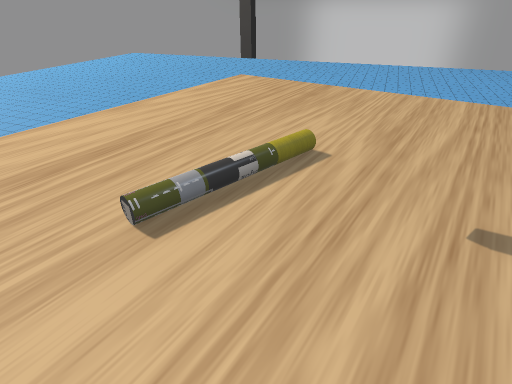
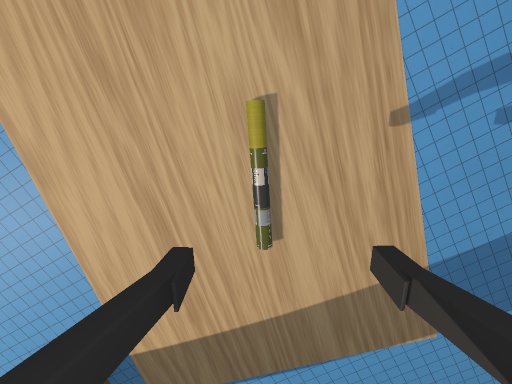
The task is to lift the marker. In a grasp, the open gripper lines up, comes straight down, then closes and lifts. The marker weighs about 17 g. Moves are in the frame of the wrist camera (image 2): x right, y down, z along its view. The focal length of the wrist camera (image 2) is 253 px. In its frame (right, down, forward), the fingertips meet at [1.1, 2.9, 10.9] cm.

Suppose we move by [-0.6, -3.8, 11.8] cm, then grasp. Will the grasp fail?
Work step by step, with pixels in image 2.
Open fingertips: [219, 181] and [303, 180]
Their height above the table: 2.0 cm
Way in: clear.
Between the pads: nothing. They close 0.4 cm short of it.
Answer: Yes
